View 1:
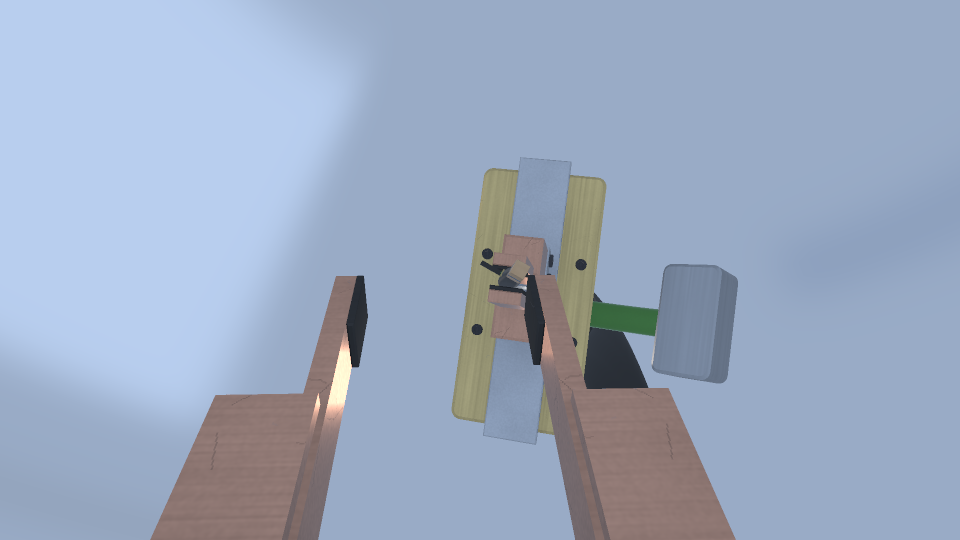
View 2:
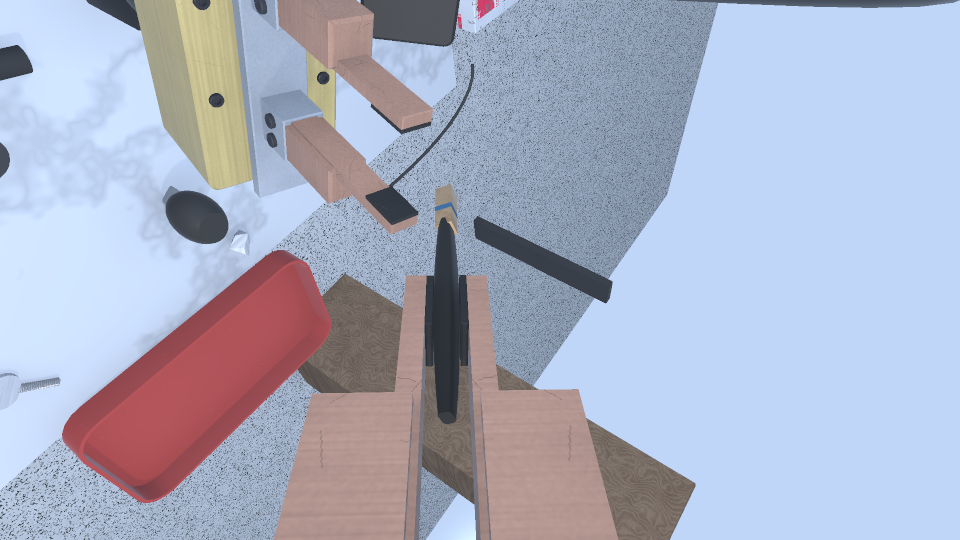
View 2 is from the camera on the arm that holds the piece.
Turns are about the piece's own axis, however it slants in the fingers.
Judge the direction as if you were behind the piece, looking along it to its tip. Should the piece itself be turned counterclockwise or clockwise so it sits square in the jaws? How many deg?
clockwise, 22 degrees
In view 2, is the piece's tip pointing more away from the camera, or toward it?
away
